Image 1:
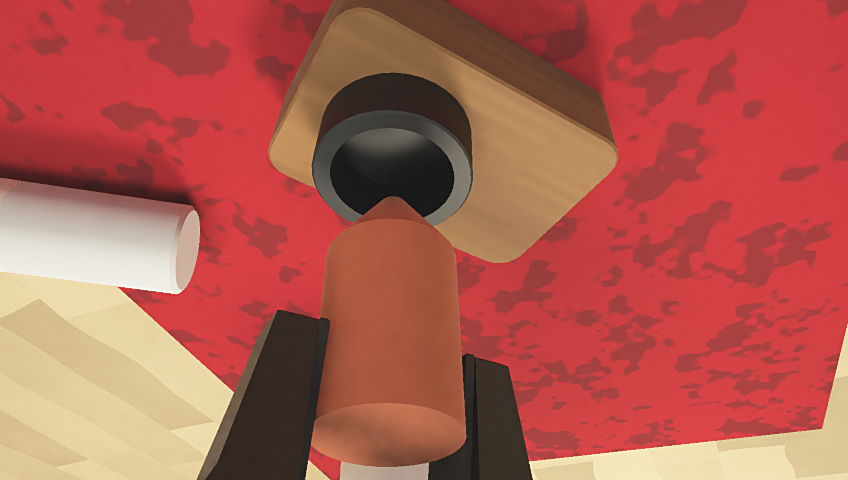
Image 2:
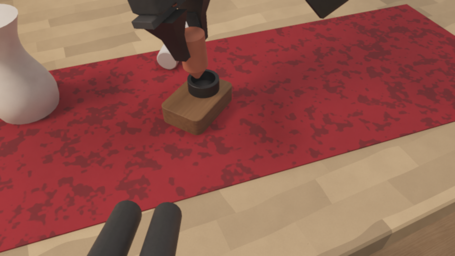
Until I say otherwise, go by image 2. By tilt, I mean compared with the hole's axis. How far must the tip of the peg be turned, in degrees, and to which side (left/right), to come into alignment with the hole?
3 degrees, left

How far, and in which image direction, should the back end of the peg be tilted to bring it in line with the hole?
3° to the right

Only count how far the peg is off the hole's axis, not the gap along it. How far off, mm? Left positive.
5 mm

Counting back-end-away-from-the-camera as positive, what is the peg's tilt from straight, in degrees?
-2 degrees
